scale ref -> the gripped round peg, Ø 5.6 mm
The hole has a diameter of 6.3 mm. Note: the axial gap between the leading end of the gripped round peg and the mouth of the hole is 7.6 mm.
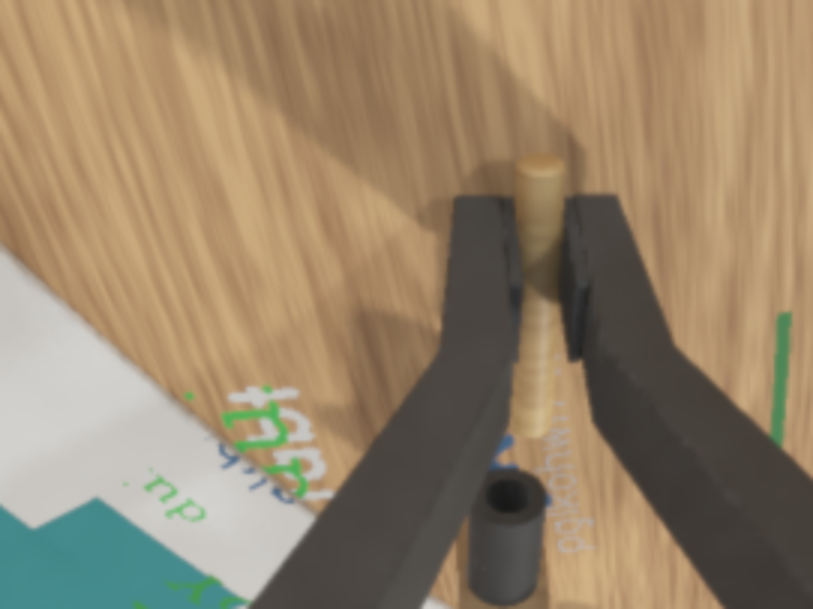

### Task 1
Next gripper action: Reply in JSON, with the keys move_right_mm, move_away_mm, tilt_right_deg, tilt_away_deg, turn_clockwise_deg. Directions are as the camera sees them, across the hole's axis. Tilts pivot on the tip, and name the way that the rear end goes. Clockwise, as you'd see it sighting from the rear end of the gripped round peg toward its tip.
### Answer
{"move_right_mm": -2.3, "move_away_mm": -6.3, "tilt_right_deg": 1, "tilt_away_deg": -4, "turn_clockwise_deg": 0}
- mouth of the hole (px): (508, 496)
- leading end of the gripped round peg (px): (530, 427)
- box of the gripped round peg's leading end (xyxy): [514, 416, 546, 438]
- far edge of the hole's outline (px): (509, 479)
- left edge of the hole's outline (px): (485, 494)
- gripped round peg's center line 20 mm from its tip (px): (535, 310)
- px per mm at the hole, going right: 7.3
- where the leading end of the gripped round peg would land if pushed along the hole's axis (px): (527, 463)
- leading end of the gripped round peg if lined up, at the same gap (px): (510, 460)
